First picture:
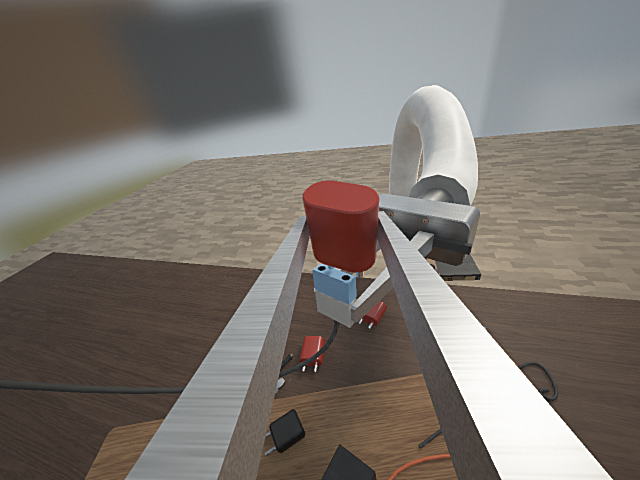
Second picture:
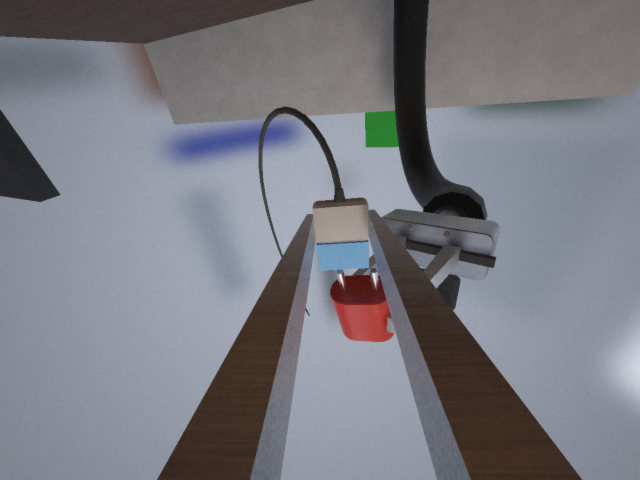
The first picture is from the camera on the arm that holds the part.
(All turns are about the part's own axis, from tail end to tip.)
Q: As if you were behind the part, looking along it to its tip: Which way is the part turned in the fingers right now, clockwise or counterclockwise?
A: Clockwise
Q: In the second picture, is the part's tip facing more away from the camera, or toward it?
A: Toward
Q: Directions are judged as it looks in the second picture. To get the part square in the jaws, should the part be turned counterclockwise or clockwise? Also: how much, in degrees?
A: 25° clockwise
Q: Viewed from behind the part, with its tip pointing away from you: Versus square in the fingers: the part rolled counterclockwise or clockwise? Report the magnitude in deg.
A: 25° clockwise
